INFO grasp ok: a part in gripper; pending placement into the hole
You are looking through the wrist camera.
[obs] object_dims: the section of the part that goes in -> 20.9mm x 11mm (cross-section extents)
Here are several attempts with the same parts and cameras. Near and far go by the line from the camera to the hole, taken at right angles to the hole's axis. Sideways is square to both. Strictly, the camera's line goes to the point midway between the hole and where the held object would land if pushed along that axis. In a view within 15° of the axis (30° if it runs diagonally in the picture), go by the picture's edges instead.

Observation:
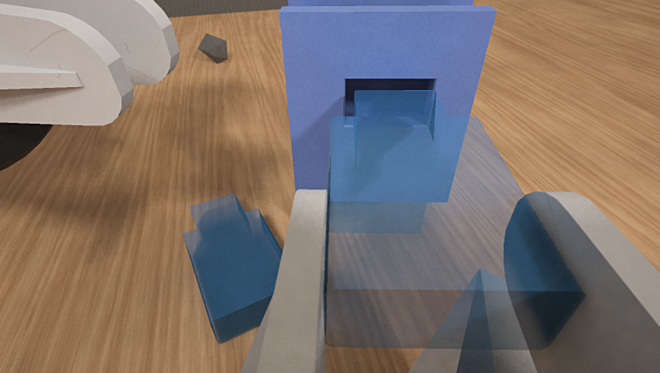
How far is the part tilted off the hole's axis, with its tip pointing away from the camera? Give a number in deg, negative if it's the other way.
0

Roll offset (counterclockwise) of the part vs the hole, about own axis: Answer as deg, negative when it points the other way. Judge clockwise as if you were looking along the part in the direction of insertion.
0

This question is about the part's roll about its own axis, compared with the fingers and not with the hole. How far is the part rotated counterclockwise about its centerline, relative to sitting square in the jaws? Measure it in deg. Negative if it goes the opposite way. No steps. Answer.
0

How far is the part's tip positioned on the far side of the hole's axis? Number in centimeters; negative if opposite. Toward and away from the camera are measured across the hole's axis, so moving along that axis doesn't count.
0.00

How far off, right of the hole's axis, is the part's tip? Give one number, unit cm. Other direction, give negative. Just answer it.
0.09
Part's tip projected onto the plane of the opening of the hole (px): [391, 102]

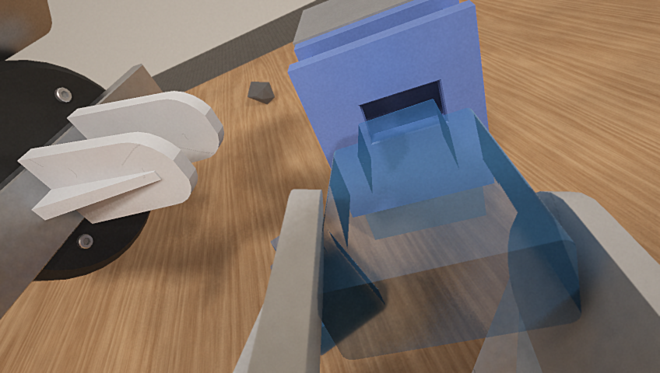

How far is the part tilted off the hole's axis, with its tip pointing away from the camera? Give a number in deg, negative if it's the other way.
9

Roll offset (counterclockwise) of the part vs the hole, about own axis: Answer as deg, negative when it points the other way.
2

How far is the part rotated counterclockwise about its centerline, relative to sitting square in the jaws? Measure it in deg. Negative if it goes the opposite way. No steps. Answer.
21

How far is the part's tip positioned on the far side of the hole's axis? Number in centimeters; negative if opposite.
-0.18

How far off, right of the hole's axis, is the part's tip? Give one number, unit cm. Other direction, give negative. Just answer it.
-0.20
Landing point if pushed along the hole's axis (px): [396, 111]

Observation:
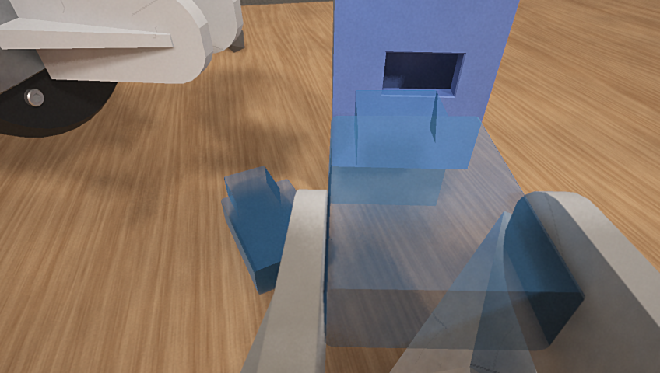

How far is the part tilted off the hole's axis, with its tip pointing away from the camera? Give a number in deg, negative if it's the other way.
0

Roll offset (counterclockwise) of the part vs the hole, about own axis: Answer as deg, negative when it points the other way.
1

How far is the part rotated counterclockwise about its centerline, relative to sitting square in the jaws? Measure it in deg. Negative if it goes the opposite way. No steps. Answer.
0

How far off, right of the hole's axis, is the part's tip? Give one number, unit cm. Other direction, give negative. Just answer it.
-1.04
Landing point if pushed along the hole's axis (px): [385, 75]

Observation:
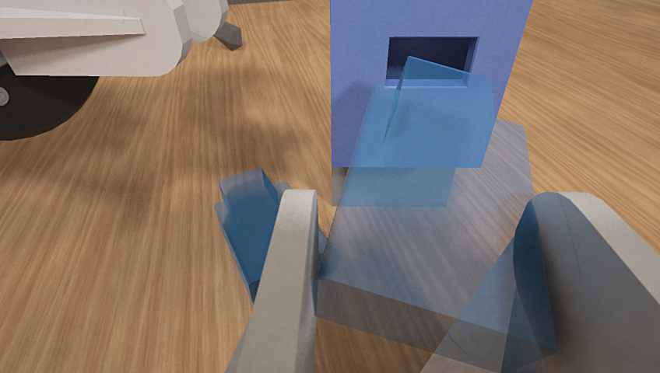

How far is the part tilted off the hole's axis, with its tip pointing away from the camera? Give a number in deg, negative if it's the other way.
-1

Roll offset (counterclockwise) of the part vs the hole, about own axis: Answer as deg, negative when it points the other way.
-11

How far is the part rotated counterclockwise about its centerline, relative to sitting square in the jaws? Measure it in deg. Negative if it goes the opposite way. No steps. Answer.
-10

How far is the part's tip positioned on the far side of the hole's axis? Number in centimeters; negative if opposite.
0.03

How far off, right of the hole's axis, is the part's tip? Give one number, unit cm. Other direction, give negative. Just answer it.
0.02
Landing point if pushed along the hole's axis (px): [430, 64]

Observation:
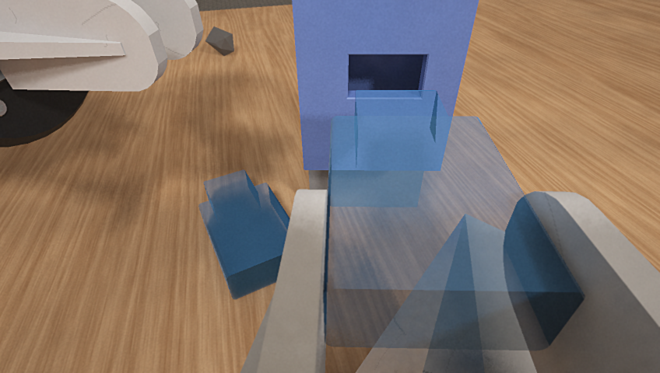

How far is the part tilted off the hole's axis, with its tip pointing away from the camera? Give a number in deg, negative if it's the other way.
0

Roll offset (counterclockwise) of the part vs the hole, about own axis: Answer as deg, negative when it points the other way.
0

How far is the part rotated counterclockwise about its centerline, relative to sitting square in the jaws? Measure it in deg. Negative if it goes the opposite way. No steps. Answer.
0

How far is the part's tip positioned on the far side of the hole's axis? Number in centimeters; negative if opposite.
0.00

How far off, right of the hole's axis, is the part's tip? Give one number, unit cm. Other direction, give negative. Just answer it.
0.00
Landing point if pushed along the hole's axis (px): [386, 77]

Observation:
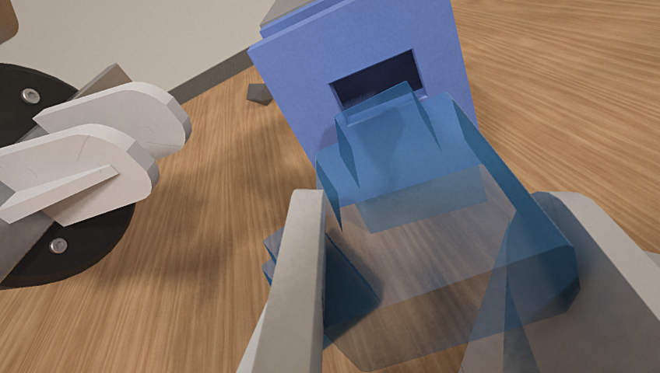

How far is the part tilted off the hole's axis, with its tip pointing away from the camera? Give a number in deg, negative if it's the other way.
1

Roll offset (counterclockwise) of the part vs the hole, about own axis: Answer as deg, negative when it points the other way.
3

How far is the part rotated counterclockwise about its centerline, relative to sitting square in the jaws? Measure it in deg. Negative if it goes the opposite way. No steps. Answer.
27

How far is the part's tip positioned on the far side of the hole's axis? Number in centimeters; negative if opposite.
0.40

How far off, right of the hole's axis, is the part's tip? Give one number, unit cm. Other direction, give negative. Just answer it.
-0.12
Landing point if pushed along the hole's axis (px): [375, 104]

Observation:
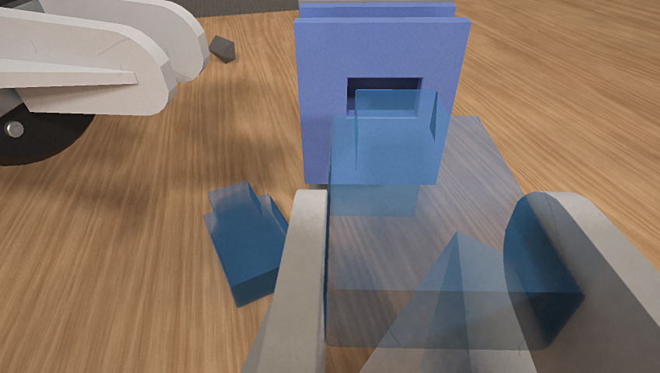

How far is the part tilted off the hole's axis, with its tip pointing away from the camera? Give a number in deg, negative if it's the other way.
0

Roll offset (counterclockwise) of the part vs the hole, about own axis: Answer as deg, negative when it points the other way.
0

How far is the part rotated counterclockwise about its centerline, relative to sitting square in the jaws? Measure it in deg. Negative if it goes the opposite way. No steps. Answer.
0

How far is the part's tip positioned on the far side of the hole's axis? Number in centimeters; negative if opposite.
-0.77

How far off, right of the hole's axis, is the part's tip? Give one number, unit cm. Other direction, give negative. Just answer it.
0.24
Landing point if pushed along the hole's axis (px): [385, 75]

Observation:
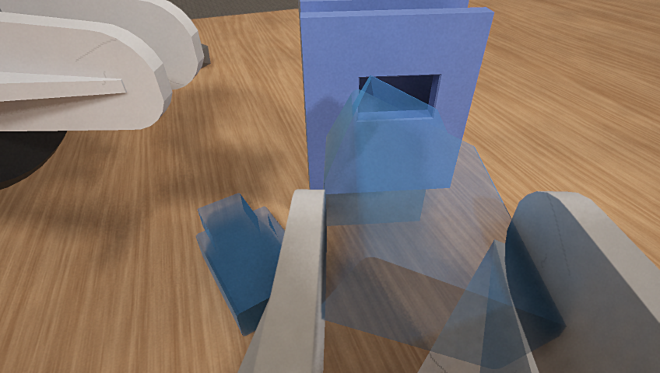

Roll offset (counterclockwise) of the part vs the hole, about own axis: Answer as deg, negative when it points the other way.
-27

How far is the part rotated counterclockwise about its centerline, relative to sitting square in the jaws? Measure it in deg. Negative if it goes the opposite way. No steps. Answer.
-27

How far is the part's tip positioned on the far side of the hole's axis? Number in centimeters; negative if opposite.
-0.51

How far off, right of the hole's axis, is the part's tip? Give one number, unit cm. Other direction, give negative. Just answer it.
-0.22
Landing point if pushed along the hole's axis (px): [384, 88]
